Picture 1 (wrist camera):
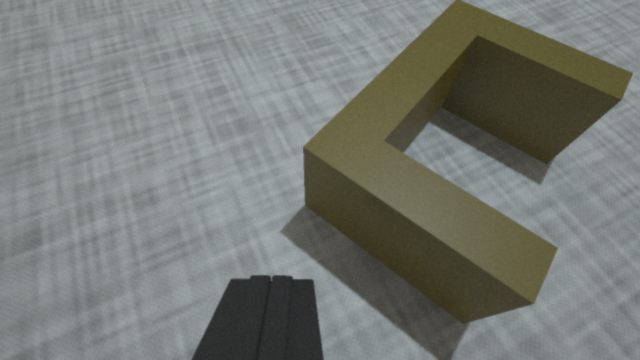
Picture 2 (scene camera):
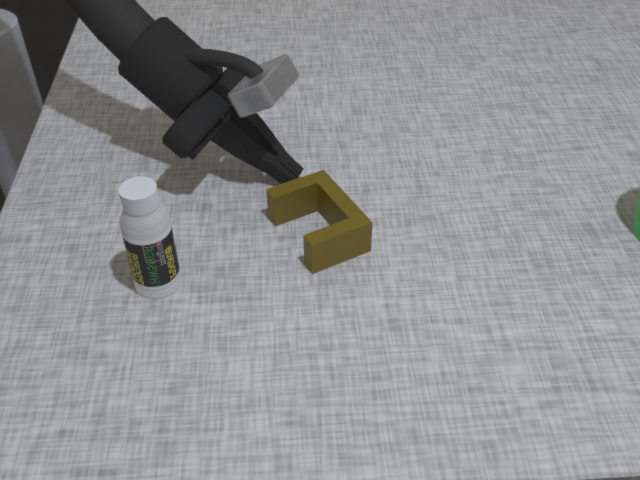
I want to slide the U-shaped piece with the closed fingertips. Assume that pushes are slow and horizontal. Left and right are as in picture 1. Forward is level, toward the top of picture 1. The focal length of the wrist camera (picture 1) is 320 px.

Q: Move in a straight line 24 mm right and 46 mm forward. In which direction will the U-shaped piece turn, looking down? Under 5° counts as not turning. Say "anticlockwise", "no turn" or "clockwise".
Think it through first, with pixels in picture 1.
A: The push goes from (272, 301) to (353, 158).
In picture 1, it goes mostly up.
The center of mass is at (439, 131). Projected to the push's height, it's at (431, 147).
The push's line passes left of the center of mass.
Pushing up, left of the center of mass, turns it clockwise.
Answer: clockwise

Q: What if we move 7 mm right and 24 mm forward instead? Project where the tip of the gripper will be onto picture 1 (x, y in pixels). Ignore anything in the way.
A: (302, 218)

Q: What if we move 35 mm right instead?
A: (402, 302)

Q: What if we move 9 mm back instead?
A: (270, 340)

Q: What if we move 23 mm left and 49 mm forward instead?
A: (216, 150)

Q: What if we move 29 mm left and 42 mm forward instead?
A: (195, 166)

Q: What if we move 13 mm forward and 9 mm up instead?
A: (273, 242)

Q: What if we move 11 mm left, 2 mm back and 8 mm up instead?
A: (224, 303)
